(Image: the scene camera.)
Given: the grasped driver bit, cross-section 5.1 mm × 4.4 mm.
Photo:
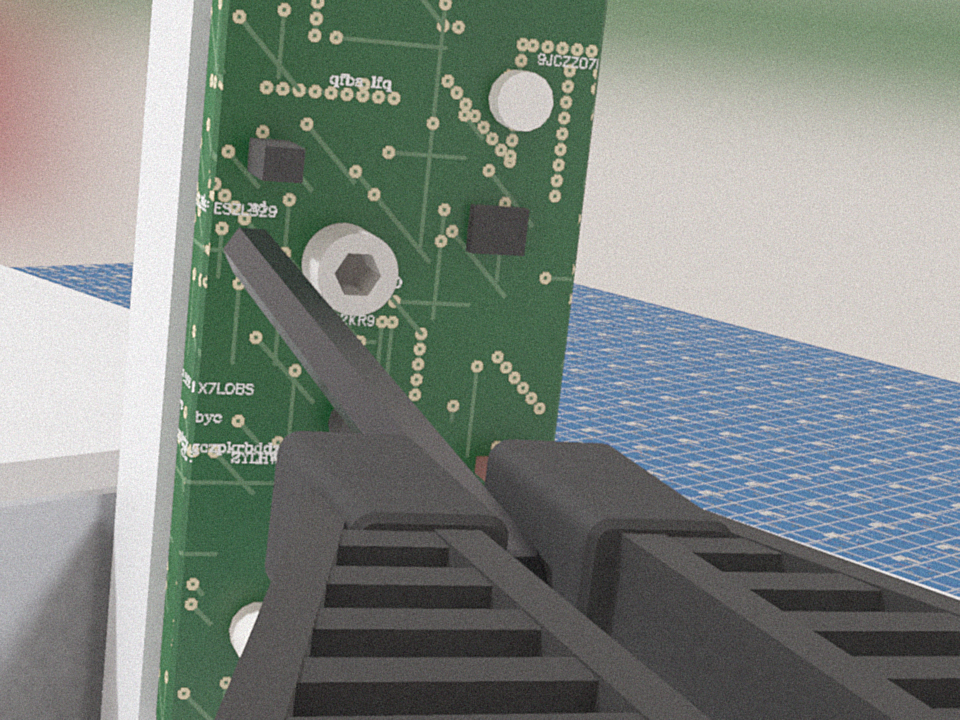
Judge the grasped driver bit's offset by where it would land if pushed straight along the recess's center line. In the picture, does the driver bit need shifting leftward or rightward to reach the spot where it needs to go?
It needs shifting rightward.
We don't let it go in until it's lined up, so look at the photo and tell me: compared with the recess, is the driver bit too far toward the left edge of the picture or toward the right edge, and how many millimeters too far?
Toward the left edge, 17.7 mm
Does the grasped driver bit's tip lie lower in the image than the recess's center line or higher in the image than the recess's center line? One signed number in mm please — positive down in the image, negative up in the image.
-8.5
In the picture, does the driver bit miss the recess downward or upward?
It misses upward in the picture.
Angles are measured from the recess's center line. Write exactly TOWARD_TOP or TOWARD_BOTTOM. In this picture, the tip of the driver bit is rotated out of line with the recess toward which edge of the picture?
TOWARD_TOP
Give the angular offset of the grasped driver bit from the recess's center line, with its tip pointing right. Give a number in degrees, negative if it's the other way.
-1.1
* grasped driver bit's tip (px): [248, 249]
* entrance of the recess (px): [357, 274]
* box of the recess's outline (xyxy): [335, 253, 380, 296]
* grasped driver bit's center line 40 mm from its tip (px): [372, 406]
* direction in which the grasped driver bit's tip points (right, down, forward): [-0.34, -0.34, 0.87]
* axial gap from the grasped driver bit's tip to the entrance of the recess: 26.5 mm
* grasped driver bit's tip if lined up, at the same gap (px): [429, 324]
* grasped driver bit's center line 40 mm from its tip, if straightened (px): [362, 342]
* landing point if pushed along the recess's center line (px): [195, 207]
